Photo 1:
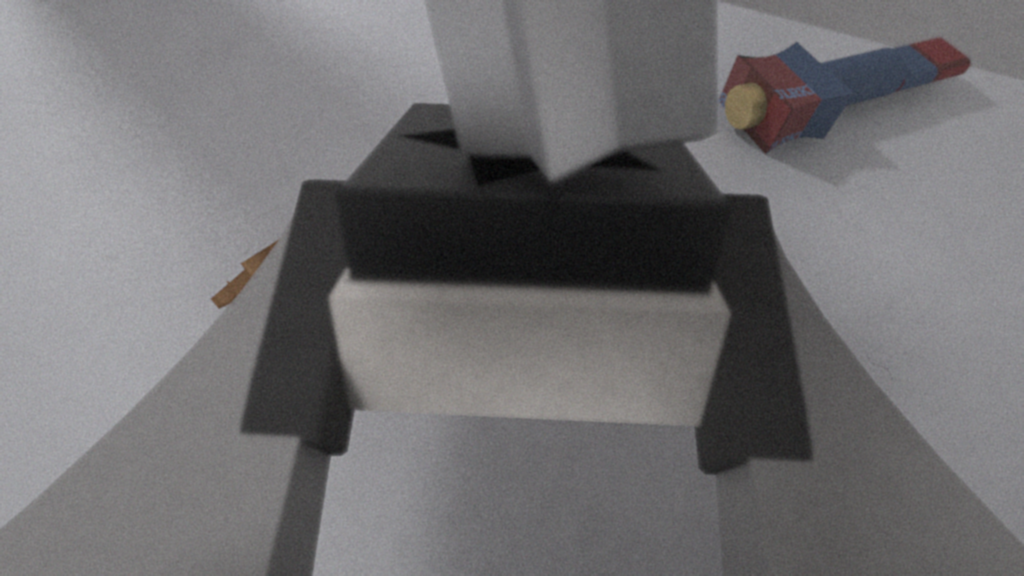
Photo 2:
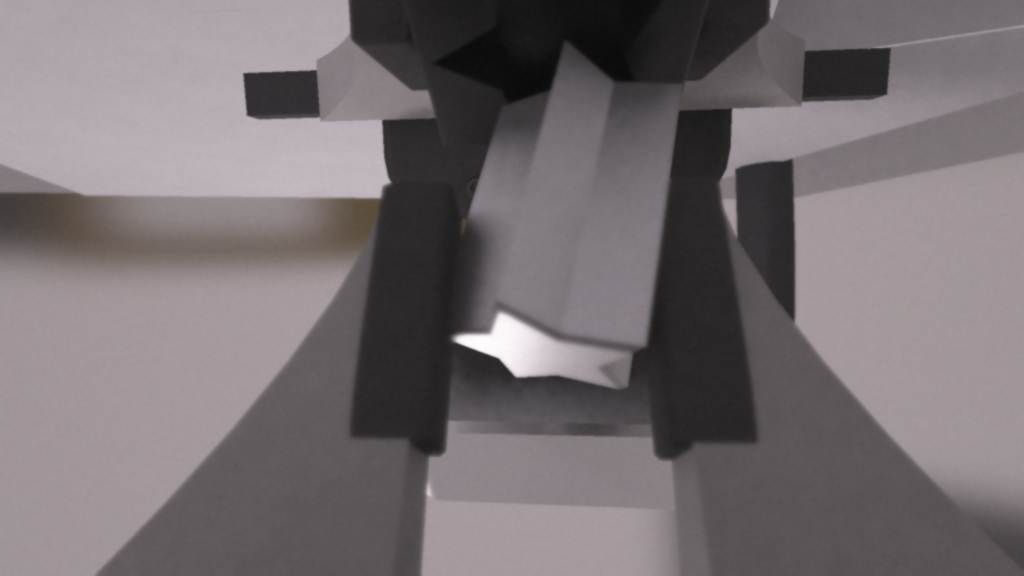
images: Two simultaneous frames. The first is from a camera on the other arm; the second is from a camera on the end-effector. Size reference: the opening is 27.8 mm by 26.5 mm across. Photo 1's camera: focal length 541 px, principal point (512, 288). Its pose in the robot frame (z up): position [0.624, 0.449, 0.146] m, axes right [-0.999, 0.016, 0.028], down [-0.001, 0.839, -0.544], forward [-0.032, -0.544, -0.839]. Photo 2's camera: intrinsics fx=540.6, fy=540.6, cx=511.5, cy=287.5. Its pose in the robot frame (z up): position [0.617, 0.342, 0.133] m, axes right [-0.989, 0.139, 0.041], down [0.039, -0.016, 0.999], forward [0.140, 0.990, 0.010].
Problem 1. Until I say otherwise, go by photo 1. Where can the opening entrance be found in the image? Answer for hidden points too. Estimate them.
(534, 140)
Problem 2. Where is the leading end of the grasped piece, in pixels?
(587, 137)
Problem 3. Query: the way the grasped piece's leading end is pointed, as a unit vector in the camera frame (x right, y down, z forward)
[0.19, 0.84, 0.50]
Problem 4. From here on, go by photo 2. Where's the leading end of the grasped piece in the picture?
(593, 114)
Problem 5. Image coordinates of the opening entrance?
(554, 59)
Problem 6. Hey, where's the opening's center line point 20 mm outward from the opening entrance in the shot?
(556, 203)
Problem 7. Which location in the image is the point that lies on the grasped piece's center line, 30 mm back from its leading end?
(544, 335)
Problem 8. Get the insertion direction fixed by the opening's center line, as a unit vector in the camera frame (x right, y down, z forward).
[0.02, -0.91, 0.42]
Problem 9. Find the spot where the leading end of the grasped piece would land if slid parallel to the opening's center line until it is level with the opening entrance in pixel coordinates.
(593, 100)
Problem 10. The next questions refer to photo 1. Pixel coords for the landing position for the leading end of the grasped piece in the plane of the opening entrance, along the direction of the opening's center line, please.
(585, 162)
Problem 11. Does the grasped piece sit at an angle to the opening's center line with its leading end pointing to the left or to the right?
Right
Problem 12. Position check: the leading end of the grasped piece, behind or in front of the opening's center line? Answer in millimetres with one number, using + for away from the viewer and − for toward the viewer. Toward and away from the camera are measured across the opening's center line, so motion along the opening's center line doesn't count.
-6.5
